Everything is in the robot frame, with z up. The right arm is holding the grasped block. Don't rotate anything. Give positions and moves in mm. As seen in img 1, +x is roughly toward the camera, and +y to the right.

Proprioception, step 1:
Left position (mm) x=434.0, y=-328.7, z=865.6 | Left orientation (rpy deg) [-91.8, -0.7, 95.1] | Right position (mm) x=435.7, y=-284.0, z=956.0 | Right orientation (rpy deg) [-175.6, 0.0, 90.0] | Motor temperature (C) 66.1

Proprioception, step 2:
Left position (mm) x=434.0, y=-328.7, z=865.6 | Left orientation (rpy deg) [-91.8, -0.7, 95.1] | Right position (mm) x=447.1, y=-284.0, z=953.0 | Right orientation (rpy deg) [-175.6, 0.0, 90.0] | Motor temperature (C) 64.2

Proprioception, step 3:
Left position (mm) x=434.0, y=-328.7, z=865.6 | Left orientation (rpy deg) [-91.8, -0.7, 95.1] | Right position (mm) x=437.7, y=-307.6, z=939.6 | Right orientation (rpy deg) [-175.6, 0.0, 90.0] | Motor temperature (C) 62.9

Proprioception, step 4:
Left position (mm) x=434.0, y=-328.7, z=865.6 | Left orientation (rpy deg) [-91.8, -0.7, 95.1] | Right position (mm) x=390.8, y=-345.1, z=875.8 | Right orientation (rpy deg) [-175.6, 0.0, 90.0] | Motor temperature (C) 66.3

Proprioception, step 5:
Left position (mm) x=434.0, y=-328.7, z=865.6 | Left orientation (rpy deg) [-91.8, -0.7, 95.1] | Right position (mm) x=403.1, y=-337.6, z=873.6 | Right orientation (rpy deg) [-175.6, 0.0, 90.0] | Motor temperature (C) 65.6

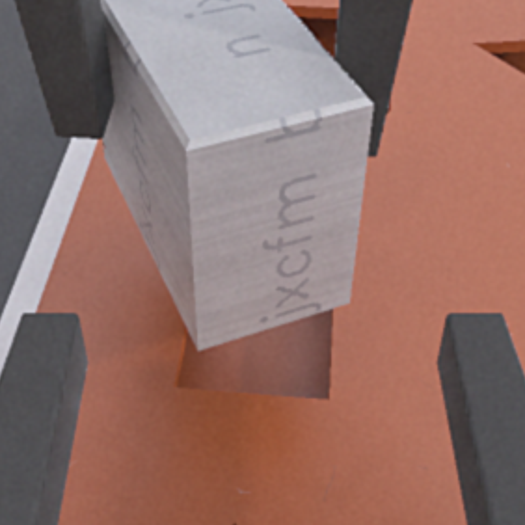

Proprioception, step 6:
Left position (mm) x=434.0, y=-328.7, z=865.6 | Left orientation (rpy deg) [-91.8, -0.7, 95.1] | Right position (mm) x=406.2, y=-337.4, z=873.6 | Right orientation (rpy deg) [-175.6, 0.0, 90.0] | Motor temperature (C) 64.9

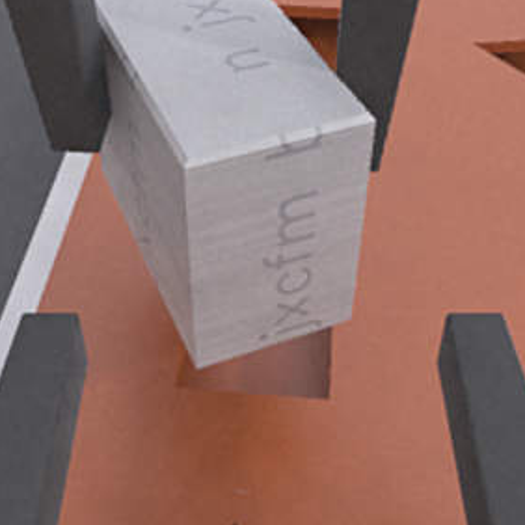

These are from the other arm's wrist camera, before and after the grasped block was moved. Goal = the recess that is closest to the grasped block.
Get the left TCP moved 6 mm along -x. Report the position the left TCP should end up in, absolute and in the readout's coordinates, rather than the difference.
x=428.0, y=-328.7, z=865.6
